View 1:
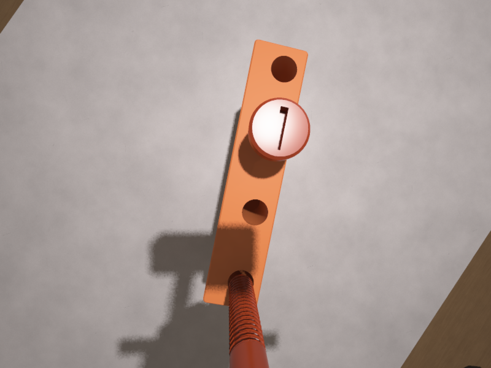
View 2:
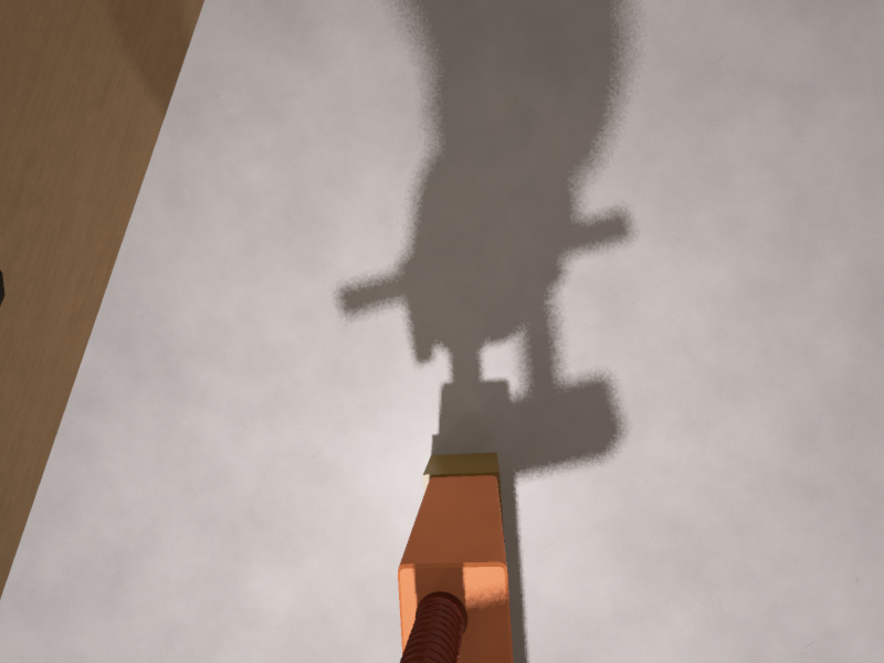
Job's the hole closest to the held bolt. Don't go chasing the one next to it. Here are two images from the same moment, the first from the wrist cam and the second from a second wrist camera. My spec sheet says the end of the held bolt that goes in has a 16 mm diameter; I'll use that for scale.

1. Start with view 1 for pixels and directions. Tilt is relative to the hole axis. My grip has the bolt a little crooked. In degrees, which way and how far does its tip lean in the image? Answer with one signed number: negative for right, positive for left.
3°
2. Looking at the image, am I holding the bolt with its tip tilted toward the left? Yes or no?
Yes
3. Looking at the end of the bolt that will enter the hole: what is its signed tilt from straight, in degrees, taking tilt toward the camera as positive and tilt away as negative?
5°
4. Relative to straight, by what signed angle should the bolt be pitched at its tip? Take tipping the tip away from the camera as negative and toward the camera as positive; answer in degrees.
-5°
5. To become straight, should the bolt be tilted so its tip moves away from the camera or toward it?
It should be tilted so its tip moves away from the camera.
